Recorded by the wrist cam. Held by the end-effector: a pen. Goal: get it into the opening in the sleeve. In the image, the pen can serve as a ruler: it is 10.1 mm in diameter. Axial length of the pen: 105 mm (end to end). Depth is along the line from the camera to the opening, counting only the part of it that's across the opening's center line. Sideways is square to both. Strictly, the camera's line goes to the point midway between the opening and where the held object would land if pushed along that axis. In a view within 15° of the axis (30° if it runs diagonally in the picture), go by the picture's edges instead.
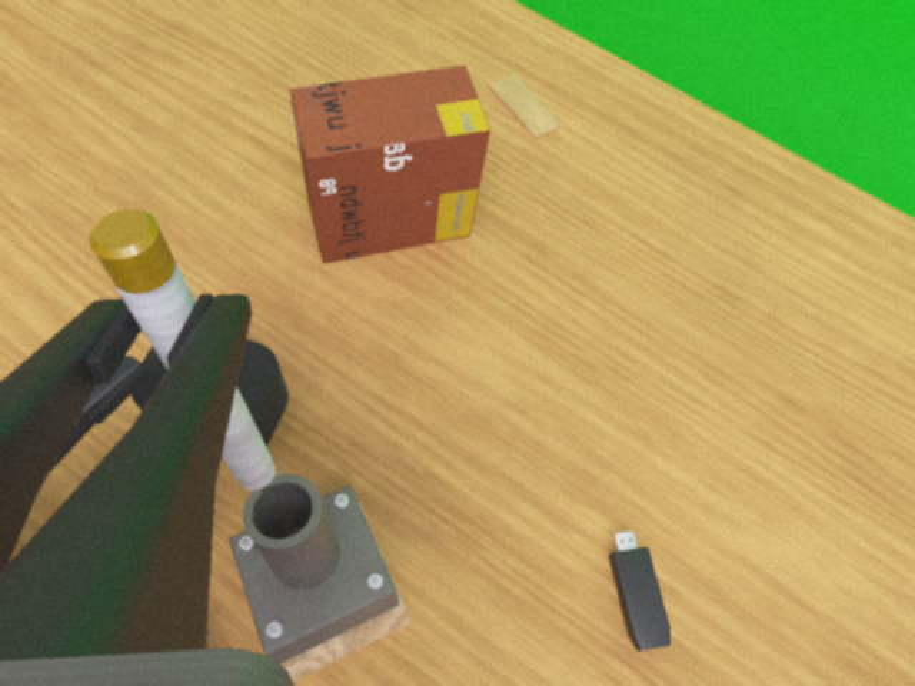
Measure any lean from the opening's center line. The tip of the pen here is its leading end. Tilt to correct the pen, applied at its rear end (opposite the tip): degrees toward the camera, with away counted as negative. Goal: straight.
-2°

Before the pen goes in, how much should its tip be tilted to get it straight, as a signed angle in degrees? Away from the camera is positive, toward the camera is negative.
-2°

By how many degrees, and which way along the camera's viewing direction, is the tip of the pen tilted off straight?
2° away from the camera

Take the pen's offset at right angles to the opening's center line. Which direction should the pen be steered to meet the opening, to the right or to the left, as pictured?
It should be steered to the right.
